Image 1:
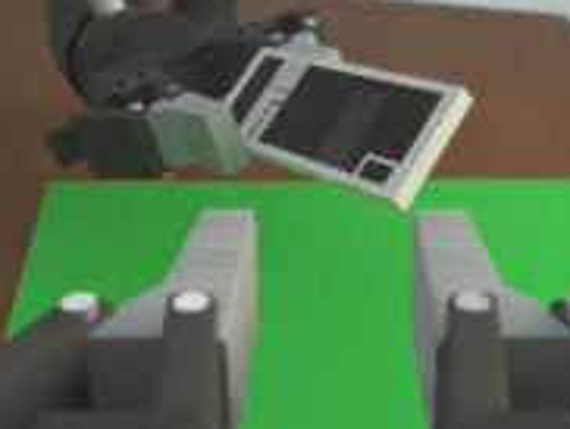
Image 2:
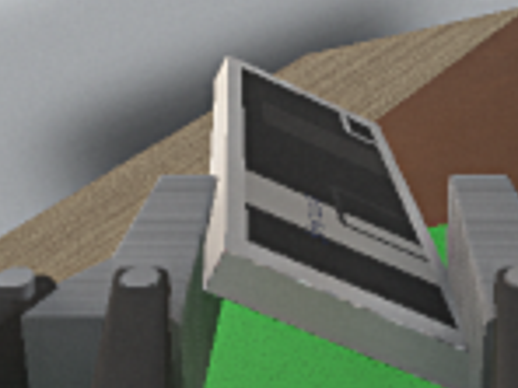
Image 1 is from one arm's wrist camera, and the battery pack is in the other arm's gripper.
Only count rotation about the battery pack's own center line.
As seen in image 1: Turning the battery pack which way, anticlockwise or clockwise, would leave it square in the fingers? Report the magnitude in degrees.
clockwise, 27°
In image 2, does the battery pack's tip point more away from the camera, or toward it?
away
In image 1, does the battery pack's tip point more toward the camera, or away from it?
toward
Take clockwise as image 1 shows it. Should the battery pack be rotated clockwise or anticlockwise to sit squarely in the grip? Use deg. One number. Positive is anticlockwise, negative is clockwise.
-27
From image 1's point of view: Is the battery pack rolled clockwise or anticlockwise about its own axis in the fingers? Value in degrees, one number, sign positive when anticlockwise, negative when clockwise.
+27
